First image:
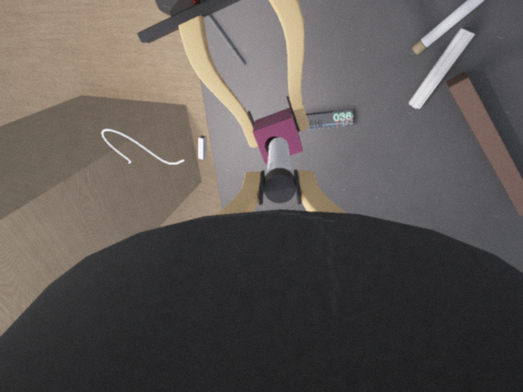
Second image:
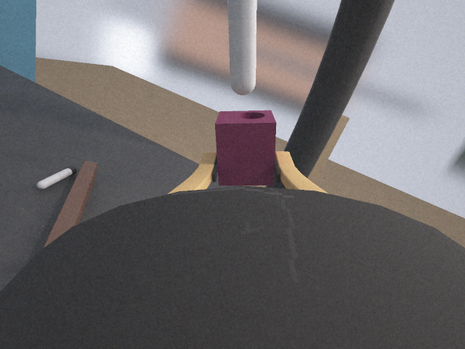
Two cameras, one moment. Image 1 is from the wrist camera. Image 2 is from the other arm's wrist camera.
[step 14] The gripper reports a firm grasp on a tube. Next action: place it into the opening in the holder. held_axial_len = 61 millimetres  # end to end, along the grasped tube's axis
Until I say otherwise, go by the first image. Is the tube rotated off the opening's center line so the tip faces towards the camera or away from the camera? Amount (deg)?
0°
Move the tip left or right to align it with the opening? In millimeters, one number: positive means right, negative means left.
-2.7
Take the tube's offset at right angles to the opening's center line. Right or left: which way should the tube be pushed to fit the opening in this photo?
It should be pushed to the left.
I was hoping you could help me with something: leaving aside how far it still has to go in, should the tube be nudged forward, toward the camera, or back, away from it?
back
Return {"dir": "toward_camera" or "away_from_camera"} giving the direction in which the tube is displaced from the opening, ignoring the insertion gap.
{"dir": "toward_camera"}
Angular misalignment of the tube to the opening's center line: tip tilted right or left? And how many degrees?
0°
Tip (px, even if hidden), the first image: [278, 144]
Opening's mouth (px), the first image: [274, 145]
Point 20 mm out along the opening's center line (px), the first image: [274, 156]
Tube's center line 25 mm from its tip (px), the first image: [279, 159]
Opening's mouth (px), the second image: [251, 115]
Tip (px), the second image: [243, 94]
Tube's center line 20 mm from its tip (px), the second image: [242, 46]
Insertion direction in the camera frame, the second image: [0.03, 0.90, 0.43]
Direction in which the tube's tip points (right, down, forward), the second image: [0.03, 0.90, 0.43]
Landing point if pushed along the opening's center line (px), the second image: [243, 117]
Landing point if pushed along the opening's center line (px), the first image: [278, 139]
